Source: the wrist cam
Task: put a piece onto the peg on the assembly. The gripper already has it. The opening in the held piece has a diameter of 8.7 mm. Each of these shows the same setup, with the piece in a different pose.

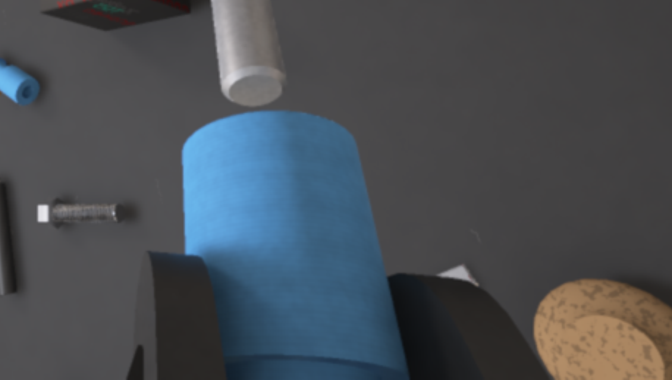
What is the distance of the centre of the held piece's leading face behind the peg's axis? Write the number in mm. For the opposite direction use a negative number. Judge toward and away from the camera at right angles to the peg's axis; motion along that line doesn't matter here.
-3.7

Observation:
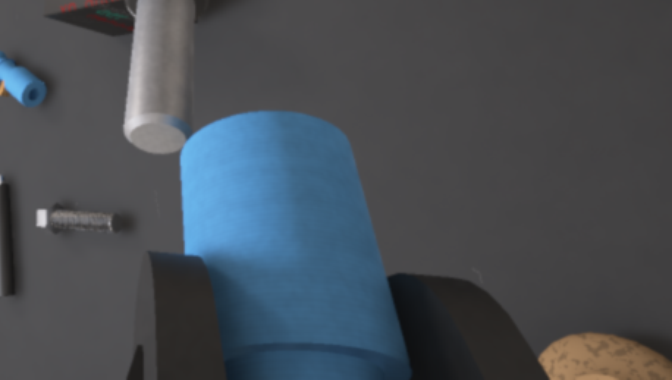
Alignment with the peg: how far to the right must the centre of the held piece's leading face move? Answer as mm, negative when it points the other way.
-12.2

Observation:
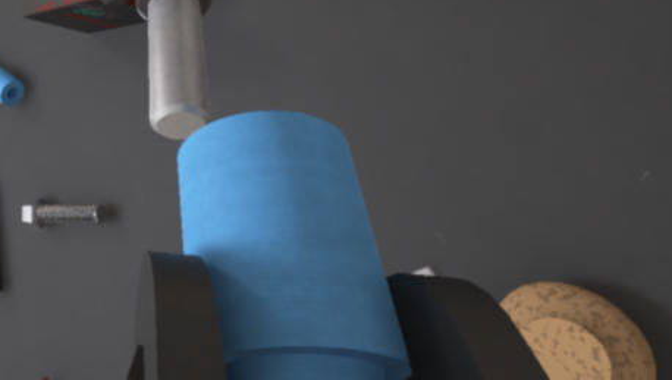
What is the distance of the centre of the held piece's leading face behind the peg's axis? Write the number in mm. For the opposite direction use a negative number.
-7.4
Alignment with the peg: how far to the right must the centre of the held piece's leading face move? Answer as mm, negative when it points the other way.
-9.4

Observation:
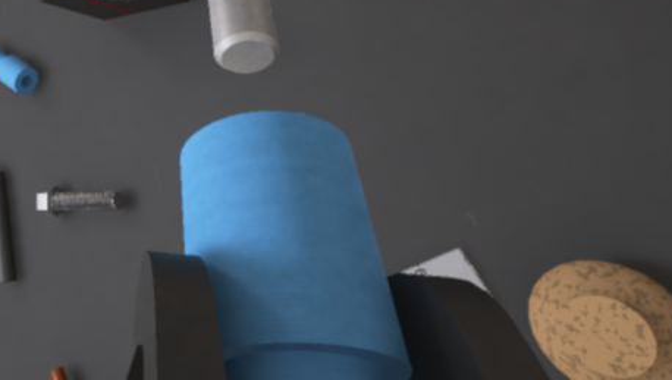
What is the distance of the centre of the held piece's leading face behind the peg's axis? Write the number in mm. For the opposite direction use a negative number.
0.0
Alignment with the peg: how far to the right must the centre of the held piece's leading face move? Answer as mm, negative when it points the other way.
0.0
